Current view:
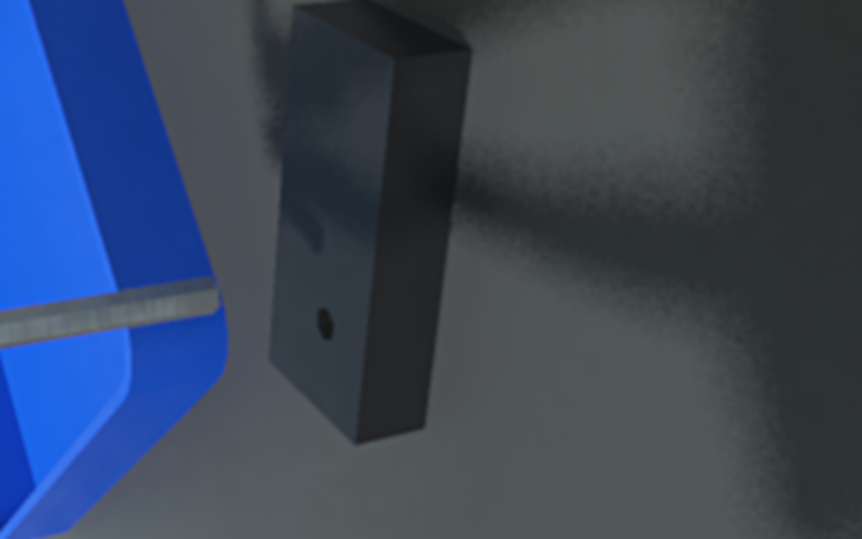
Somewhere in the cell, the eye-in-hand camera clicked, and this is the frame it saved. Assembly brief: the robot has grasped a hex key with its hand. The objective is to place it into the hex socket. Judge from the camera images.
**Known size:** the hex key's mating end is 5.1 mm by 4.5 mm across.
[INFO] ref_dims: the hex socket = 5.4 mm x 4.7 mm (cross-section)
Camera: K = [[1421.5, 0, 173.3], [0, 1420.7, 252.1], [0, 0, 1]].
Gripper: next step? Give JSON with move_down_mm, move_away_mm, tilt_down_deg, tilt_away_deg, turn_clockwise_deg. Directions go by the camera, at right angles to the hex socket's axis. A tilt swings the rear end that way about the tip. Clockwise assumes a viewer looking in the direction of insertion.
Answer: {"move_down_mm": 6.9, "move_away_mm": 6.5, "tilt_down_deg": 1, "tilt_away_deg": -5, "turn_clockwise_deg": 14}
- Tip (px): (214, 294)
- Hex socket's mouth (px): (325, 324)
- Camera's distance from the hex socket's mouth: 20.4 cm
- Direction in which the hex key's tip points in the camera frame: [0.94, -0.15, 0.30]
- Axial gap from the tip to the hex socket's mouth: 0.0191 m
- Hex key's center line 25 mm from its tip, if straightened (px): (37, 326)
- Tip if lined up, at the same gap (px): (204, 348)
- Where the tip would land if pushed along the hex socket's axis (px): (337, 271)
